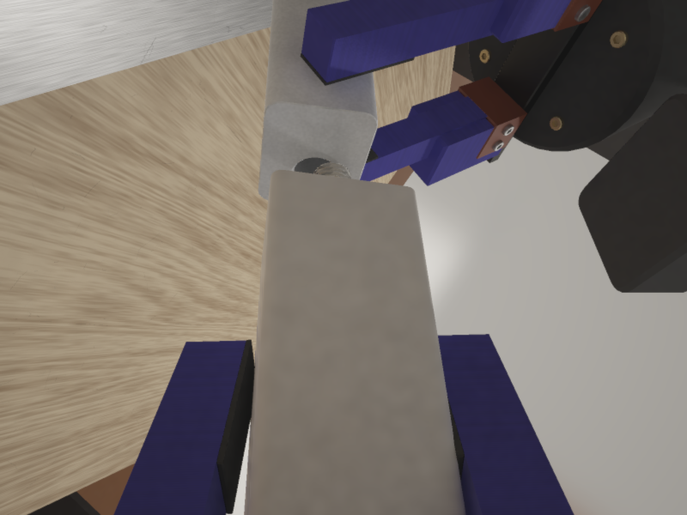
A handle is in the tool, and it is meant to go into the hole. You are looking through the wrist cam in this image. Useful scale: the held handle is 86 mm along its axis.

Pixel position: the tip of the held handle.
[331, 177]
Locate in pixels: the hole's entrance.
[315, 174]
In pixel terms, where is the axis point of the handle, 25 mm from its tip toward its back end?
[333, 247]
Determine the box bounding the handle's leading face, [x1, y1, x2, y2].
[312, 161, 350, 191]
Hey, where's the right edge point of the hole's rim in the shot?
[336, 174]
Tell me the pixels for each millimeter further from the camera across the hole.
2.6
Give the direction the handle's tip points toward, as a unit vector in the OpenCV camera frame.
[-0.04, -0.73, 0.68]
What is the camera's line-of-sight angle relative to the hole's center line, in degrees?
48.6
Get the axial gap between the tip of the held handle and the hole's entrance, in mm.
1.0
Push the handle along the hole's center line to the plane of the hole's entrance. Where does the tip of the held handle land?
[331, 174]
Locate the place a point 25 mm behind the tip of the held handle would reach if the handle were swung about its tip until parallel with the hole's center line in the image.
[333, 261]
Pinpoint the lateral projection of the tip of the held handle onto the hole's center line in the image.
[315, 177]
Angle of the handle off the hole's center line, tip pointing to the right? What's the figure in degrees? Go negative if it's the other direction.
0.0
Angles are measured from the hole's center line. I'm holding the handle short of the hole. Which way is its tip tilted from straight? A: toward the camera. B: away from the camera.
B
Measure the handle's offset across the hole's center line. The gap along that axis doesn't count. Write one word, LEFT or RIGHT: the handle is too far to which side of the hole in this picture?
RIGHT
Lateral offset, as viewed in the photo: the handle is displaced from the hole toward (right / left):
Right
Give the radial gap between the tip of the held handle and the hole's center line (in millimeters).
4.2
